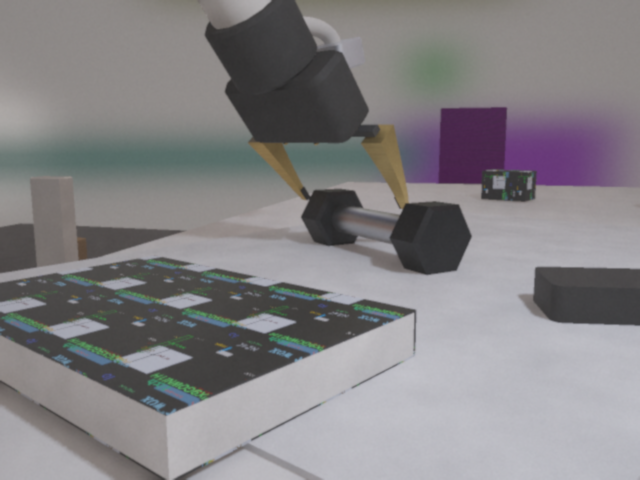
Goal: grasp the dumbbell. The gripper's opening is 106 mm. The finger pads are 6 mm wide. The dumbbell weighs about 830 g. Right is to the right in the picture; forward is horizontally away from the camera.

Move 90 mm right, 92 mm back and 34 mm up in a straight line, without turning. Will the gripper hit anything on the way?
Yes
